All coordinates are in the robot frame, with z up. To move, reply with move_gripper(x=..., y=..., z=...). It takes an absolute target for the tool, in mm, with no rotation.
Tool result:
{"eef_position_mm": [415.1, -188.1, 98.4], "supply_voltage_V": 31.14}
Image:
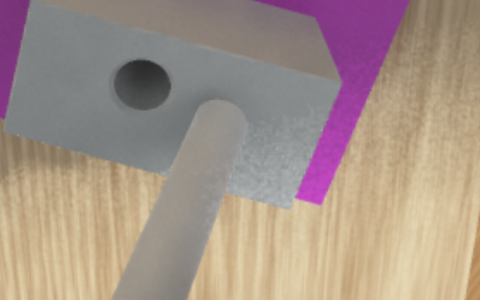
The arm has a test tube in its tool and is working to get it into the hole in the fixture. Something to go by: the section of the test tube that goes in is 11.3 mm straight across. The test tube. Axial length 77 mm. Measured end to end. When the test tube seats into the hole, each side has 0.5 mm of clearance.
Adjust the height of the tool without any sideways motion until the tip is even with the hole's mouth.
move_gripper(x=415.1, y=-188.1, z=96.4)
